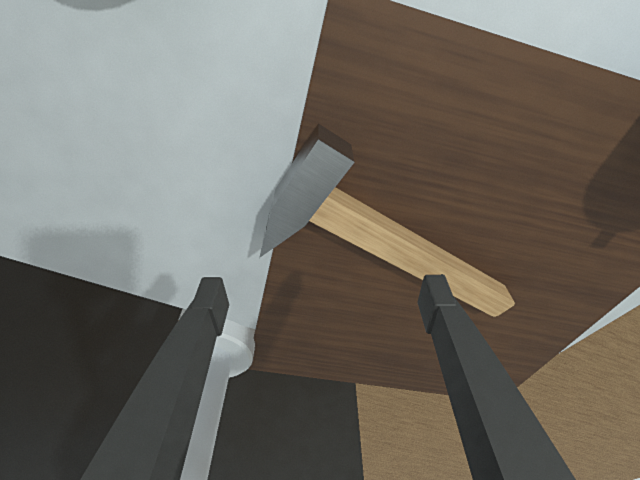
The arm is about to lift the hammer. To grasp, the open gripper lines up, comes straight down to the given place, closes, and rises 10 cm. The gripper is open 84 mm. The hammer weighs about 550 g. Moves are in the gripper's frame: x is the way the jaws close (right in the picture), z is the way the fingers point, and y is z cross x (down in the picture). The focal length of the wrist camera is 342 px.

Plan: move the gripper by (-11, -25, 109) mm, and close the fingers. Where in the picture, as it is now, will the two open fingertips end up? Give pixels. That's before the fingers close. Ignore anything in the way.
(238, 137) and (370, 135)

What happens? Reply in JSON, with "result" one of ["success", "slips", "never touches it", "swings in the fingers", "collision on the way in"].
{"result": "slips"}

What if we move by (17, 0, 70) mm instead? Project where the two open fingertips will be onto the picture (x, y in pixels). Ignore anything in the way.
(279, 202) and (421, 200)

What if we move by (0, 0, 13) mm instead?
(232, 271) and (413, 268)
